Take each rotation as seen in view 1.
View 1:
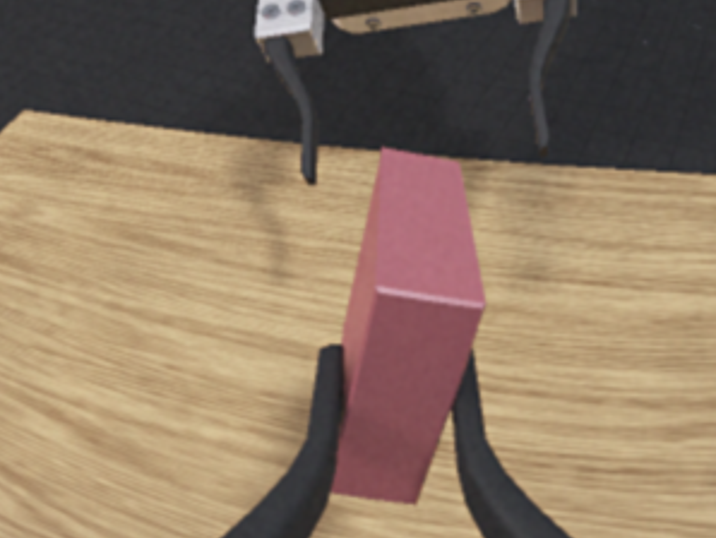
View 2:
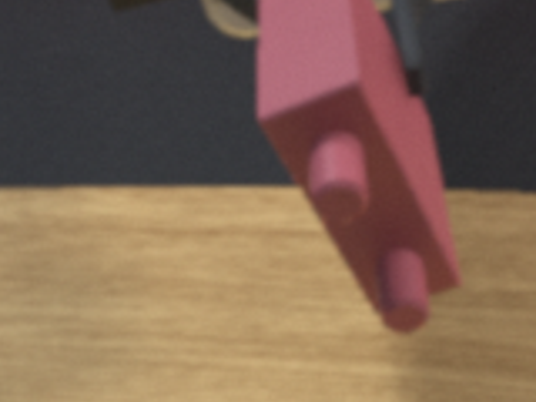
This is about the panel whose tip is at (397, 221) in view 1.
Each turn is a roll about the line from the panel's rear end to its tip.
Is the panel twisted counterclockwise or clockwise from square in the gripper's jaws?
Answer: Clockwise
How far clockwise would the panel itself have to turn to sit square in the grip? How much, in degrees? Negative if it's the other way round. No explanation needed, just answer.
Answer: -11.6
